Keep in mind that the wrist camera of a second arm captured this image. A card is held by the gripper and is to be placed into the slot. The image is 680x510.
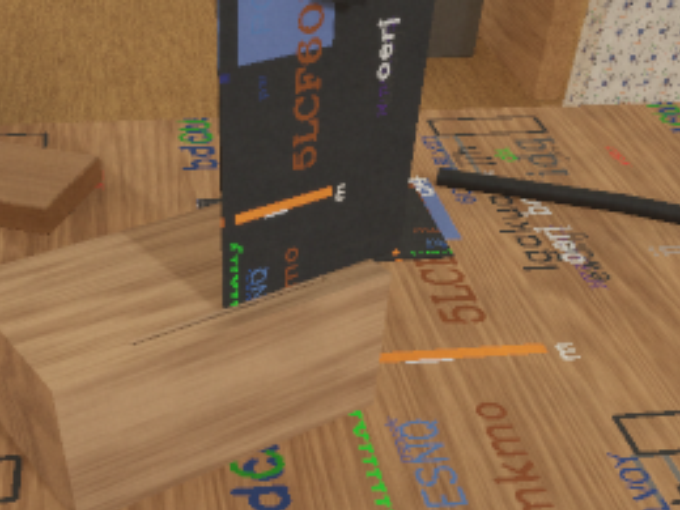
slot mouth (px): (232, 308)
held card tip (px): (315, 277)
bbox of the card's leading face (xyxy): [227, 249, 396, 308]
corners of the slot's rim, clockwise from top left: (135, 340), (318, 278), (321, 280), (137, 342)
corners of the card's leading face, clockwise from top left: (227, 306), (393, 249), (396, 250), (229, 308)
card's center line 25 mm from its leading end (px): (322, 172)
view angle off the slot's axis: 60°
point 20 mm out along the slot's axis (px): (231, 225)
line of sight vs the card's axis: 62°
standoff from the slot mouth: 2 mm
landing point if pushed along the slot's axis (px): (315, 283)
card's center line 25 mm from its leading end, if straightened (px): (322, 172)
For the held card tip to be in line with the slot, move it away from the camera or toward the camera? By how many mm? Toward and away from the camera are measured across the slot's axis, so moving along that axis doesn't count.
13 mm toward
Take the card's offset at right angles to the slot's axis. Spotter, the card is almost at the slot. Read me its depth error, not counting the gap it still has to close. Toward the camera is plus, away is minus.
-13 mm
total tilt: 0°
